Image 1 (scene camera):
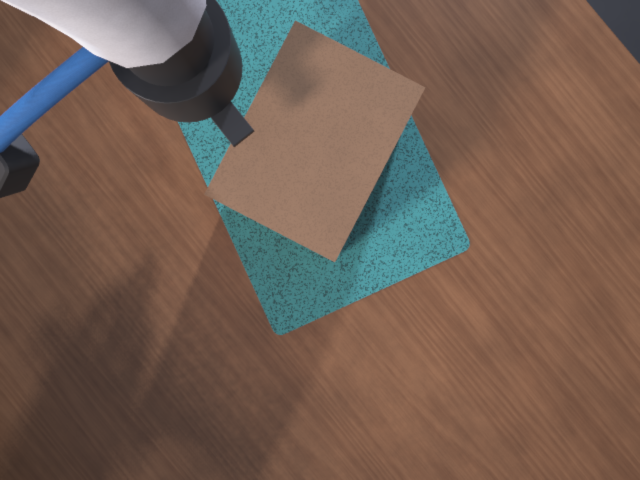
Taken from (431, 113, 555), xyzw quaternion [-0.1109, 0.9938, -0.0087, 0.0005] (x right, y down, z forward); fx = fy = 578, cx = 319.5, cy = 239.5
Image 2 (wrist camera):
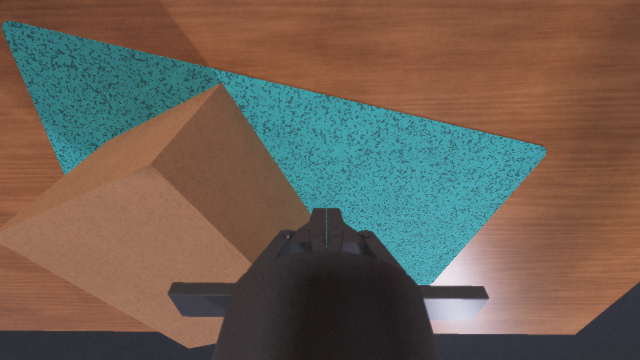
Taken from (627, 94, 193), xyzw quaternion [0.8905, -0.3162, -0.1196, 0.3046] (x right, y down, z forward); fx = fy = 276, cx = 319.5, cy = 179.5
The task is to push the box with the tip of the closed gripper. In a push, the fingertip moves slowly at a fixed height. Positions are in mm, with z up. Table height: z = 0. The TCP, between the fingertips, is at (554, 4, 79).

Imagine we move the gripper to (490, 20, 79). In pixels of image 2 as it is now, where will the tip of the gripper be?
(234, 245)

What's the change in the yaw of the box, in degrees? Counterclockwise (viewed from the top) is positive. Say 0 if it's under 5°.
0

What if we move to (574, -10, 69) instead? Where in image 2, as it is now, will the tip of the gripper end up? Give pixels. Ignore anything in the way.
(366, 202)

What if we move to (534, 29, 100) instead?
(264, 235)

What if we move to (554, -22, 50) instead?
(348, 206)

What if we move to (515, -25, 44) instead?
(310, 225)
